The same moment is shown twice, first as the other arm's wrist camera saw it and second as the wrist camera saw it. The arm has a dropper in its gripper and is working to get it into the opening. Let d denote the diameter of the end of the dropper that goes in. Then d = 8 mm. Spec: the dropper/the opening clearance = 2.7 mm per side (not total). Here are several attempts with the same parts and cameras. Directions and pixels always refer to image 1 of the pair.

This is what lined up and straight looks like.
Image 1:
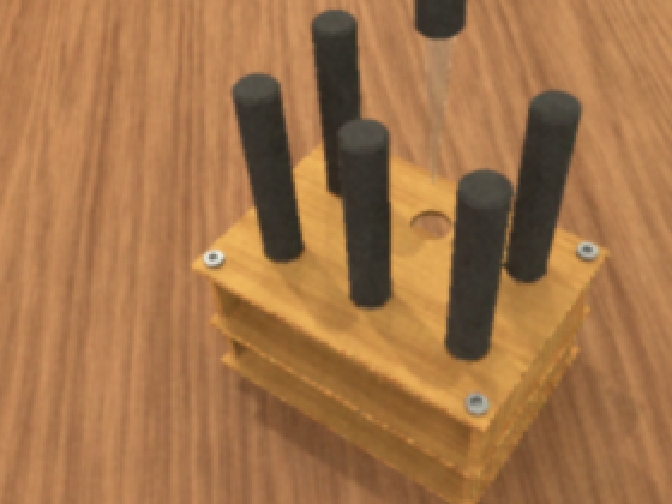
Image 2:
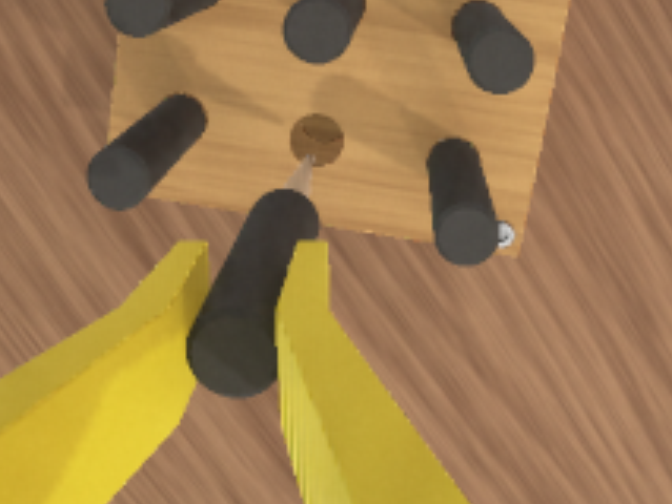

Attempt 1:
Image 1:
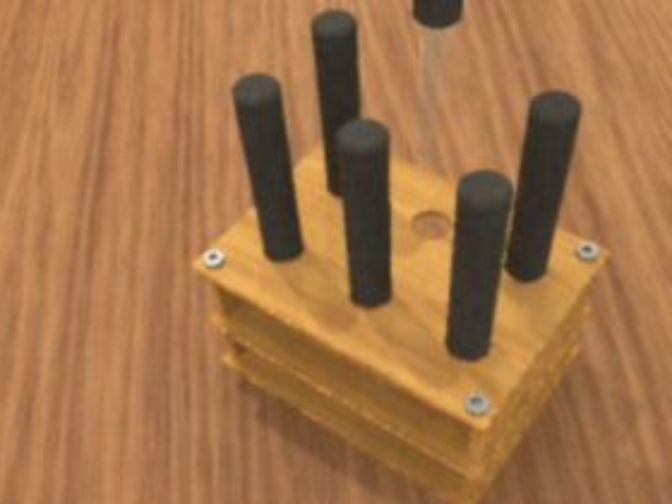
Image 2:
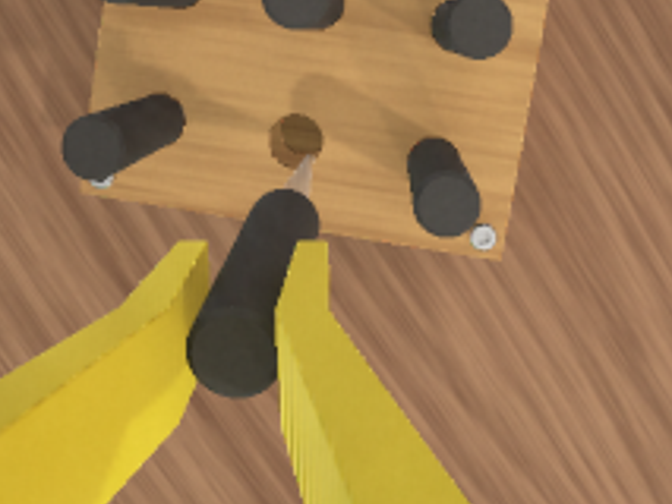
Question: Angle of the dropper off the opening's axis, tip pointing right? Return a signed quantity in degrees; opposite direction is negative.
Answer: -3

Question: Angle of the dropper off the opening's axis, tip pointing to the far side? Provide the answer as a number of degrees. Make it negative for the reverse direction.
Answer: -5

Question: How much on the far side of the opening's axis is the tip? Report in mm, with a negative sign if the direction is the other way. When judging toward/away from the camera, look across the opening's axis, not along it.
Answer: 3.6
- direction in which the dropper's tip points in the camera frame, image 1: [-0.01, 0.65, 0.76]

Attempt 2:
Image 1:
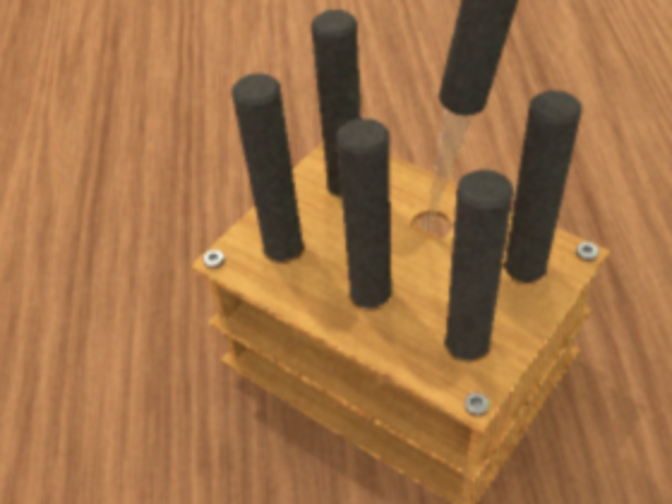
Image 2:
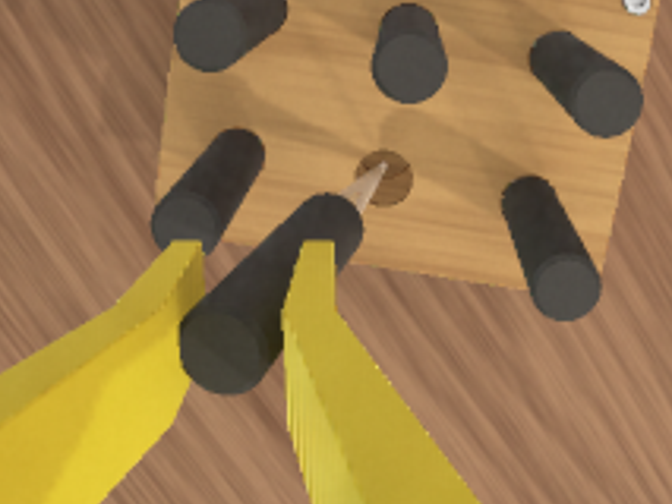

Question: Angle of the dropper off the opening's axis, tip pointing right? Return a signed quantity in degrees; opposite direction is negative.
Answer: -9

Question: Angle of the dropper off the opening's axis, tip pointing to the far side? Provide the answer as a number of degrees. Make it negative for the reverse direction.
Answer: 4

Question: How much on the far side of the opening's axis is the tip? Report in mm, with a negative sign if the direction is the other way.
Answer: -3.2
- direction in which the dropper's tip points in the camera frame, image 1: [-0.09, 0.51, 0.85]

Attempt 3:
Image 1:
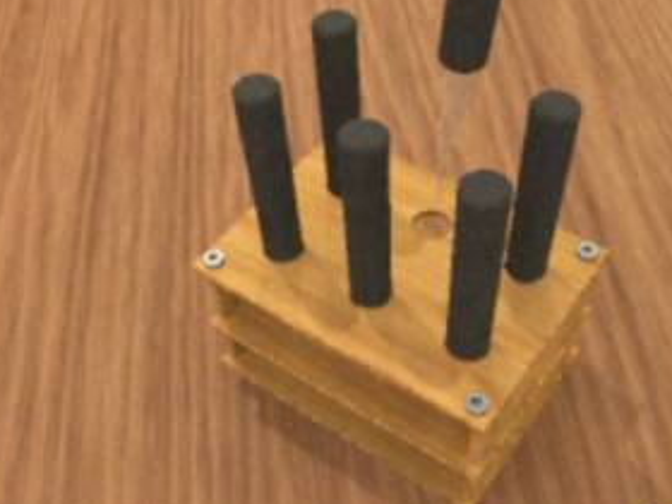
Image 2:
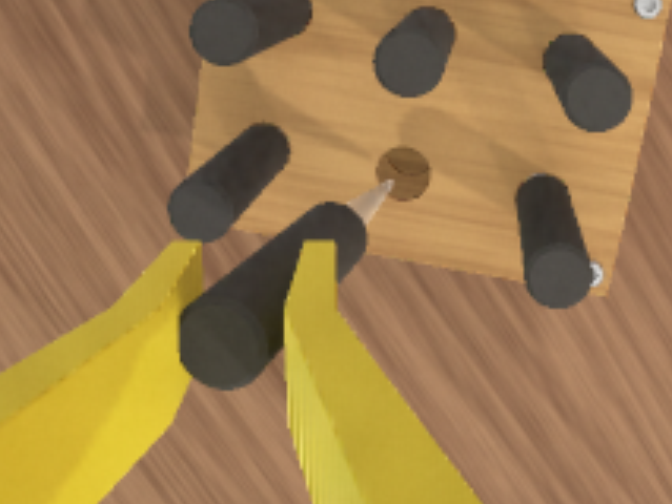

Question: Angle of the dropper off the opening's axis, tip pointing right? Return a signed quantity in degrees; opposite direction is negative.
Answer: -5

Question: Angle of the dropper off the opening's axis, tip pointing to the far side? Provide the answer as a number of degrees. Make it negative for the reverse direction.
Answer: 4

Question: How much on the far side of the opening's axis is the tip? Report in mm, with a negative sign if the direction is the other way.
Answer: -1.4
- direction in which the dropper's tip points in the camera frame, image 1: [-0.03, 0.51, 0.86]
